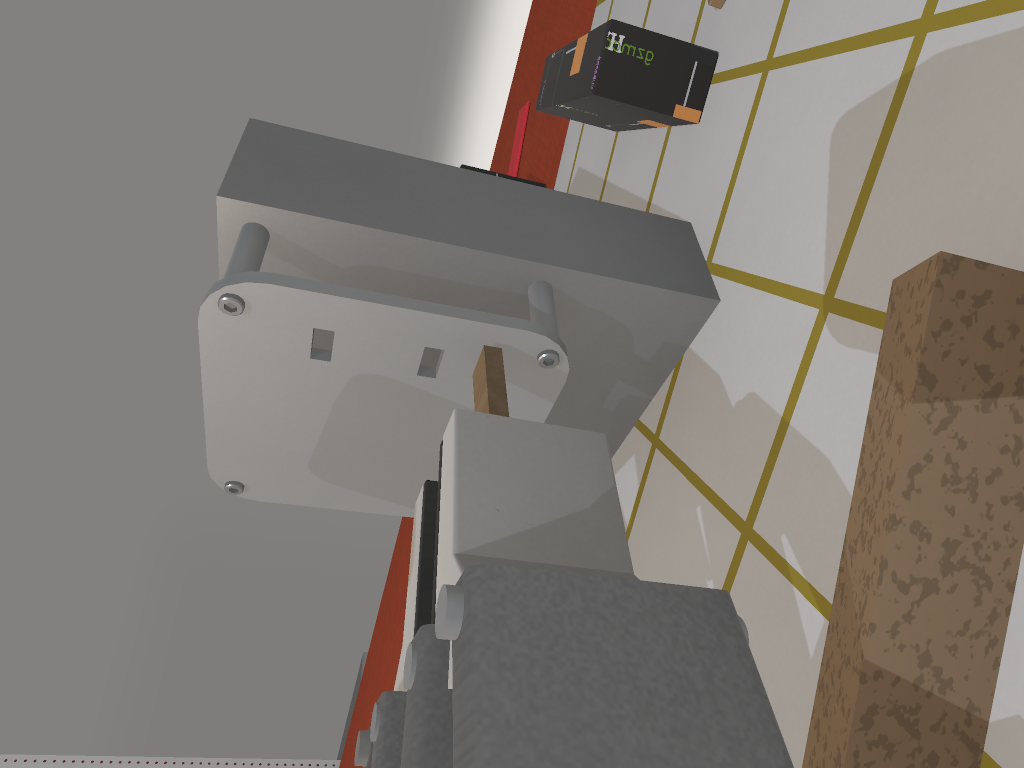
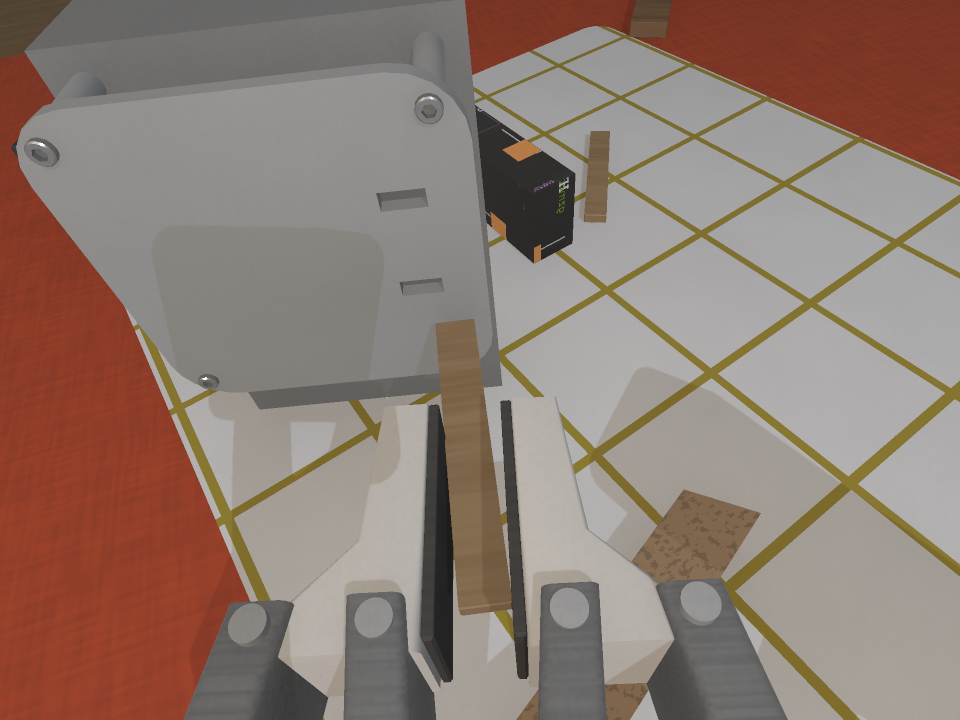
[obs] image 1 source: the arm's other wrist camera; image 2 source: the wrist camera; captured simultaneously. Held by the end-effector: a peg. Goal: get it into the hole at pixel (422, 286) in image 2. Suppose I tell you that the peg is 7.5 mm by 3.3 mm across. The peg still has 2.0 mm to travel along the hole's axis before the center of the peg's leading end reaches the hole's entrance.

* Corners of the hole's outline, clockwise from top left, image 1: (424, 346), (444, 350), (435, 378), (416, 375)
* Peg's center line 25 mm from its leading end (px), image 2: (467, 436)
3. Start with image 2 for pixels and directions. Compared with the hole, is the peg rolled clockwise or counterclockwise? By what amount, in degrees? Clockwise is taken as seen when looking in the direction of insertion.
1 deg clockwise
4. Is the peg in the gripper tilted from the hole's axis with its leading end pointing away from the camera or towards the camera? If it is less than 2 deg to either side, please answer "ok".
ok
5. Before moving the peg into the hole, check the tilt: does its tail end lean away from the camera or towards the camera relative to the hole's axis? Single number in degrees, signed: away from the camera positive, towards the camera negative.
1
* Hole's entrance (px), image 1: (430, 362)
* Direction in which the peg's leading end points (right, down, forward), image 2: [-0.11, -0.78, 0.62]
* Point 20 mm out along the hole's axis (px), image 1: (426, 452)
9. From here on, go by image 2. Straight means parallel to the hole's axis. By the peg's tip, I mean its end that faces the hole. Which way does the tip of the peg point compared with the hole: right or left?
Left
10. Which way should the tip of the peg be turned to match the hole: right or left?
Right
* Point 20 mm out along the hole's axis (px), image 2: (421, 371)
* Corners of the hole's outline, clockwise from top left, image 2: (399, 282), (441, 277), (444, 291), (402, 296)
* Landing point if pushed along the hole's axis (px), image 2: (455, 318)
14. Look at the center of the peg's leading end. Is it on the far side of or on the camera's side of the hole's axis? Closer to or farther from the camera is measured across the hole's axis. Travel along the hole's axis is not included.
Far side
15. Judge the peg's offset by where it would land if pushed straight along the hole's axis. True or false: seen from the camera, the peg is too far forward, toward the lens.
False
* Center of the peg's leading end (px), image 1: (486, 360)
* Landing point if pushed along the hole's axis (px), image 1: (486, 352)
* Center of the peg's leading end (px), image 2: (455, 325)
